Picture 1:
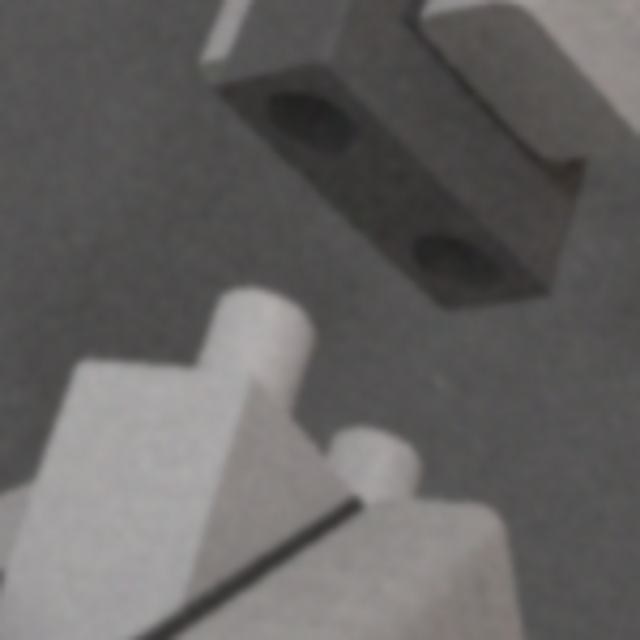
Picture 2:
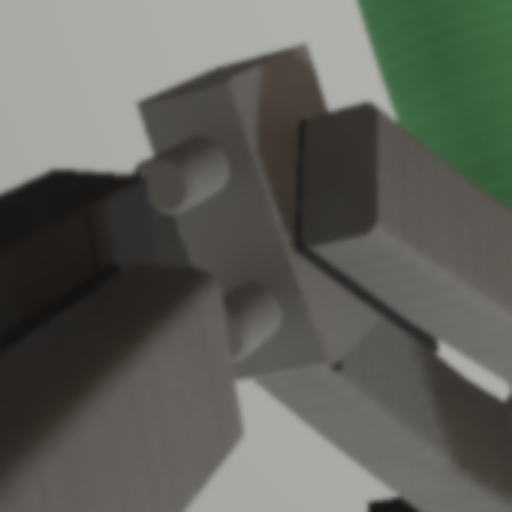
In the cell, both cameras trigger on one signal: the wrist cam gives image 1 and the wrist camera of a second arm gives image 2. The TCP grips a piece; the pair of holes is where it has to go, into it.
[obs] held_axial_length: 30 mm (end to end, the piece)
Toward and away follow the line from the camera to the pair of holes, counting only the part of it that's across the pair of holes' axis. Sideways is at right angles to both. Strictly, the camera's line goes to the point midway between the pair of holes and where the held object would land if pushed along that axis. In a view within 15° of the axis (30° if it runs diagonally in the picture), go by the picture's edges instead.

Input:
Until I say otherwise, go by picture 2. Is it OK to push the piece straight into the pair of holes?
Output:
Not yet. Roll the piece 14° anticlockwise, as seen from its back end. Then push it straight in.
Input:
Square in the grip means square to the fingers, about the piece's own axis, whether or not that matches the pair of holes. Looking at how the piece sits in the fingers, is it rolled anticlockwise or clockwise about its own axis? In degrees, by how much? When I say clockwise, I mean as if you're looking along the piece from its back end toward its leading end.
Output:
1° anticlockwise
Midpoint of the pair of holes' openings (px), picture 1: x=386, y=196
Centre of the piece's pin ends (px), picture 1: x=326, y=383
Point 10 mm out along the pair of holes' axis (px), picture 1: x=347, y=314
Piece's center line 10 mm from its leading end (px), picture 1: x=287, y=513
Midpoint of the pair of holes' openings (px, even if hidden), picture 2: x=118, y=312
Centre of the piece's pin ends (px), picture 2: x=191, y=262
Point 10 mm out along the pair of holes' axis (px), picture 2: x=166, y=279
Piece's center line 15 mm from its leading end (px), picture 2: x=253, y=221
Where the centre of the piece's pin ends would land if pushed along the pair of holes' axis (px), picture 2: x=118, y=311
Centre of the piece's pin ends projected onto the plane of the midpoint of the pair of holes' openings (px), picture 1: x=386, y=196
